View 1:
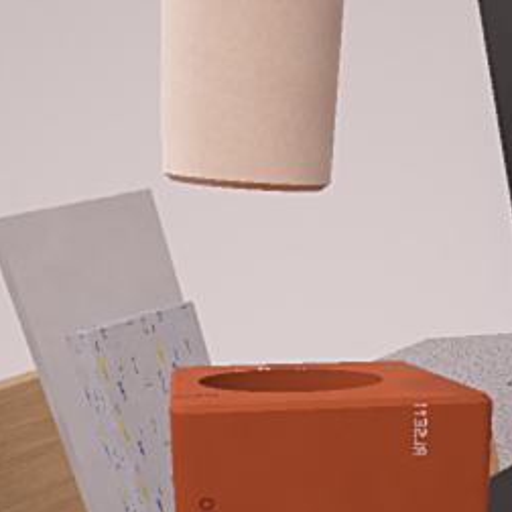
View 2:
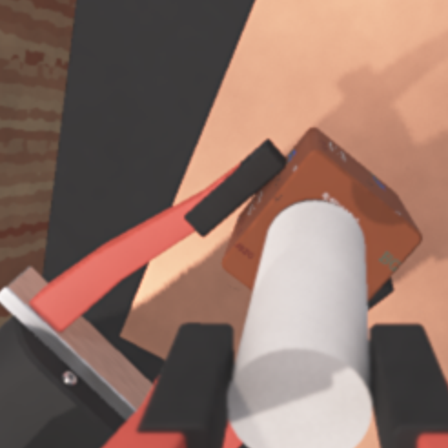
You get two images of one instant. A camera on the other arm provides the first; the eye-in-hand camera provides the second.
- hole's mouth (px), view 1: (290, 379)
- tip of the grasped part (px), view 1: (247, 184)
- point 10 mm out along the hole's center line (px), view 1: (289, 308)
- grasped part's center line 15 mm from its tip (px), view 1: (251, 66)
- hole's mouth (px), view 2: (313, 245)
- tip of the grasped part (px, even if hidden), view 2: (315, 245)
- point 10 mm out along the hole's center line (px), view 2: (313, 255)
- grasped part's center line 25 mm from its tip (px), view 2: (310, 295)
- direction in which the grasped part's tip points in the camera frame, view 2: [0.07, -0.44, 0.90]
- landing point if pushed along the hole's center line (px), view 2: (313, 218)
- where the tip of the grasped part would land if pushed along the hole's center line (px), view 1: (252, 375)
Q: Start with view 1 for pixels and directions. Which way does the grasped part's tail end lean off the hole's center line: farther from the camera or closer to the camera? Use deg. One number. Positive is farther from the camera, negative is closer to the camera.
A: -9
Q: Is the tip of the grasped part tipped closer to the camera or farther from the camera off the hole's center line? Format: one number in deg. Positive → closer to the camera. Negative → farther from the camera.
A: -9
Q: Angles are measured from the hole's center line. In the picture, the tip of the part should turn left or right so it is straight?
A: right
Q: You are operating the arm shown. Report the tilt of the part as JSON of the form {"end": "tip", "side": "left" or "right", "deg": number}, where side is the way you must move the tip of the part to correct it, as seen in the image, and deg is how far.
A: {"end": "tip", "side": "right", "deg": 4}
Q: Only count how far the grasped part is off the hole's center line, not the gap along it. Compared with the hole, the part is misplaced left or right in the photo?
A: Left
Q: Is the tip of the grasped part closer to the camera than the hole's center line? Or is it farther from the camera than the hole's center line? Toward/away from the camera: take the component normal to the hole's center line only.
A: farther
